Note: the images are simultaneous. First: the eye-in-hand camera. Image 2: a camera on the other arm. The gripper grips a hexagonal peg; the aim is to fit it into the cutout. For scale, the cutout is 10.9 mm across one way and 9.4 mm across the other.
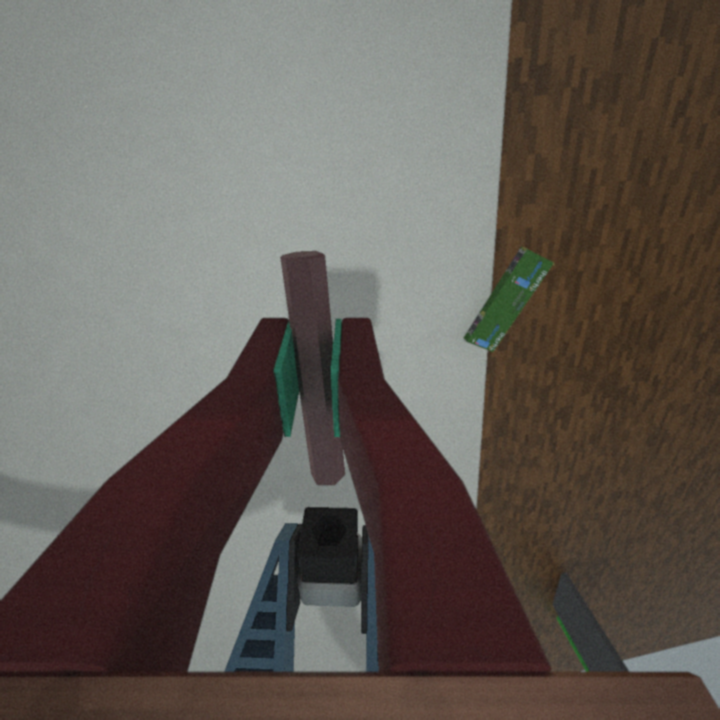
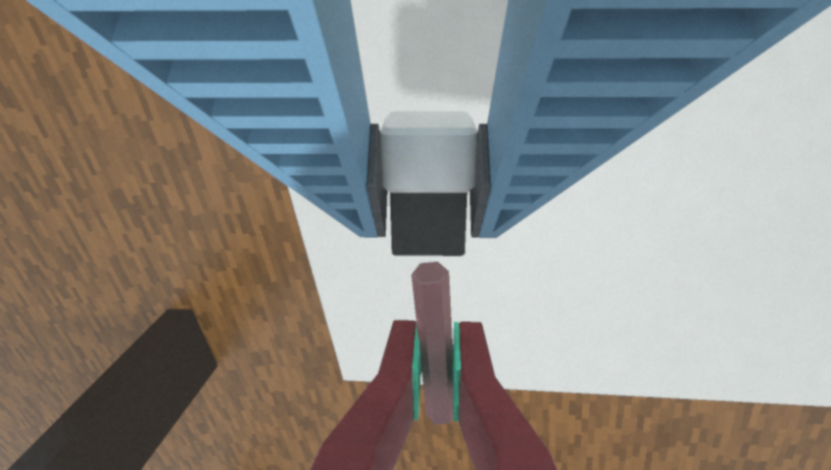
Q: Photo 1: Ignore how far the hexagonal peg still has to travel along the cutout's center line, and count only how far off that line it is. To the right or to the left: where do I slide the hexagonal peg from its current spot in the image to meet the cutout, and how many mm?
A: To the left, 1 mm
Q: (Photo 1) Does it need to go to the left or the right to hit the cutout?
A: left
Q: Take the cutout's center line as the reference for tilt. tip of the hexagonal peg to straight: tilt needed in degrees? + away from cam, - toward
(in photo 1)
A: +10°
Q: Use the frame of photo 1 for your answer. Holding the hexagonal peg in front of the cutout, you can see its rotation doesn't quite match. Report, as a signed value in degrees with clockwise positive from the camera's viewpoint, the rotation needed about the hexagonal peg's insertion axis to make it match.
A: -4 degrees
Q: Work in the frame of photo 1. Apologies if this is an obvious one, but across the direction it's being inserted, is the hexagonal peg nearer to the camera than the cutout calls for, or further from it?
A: further
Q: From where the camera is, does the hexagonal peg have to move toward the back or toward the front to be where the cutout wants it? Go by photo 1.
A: front
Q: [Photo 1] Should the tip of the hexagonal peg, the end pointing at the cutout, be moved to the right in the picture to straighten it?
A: No
